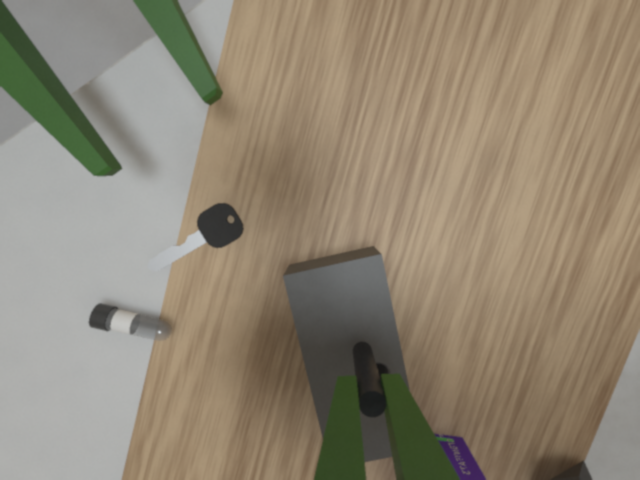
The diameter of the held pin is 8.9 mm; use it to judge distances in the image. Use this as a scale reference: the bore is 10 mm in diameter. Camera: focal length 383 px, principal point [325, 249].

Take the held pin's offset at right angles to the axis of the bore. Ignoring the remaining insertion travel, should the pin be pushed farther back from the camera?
Yes.

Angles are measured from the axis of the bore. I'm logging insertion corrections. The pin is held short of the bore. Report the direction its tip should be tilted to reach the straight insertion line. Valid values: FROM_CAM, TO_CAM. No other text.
TO_CAM

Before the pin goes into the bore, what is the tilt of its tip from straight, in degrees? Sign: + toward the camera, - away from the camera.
-4°
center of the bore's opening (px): [378, 374]
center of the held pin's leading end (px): [362, 351]
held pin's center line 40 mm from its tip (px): [369, 390]
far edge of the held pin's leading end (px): [364, 360]
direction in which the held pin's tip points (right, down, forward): [0.03, -0.08, 1.00]
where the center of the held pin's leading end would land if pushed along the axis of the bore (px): [361, 347]
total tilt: 4°
